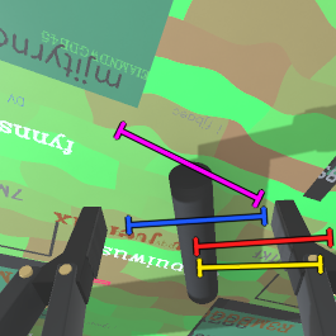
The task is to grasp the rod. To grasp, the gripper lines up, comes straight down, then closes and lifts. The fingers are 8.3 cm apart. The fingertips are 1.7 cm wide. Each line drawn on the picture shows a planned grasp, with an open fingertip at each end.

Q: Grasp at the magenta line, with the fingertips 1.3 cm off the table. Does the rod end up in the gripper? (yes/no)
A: no
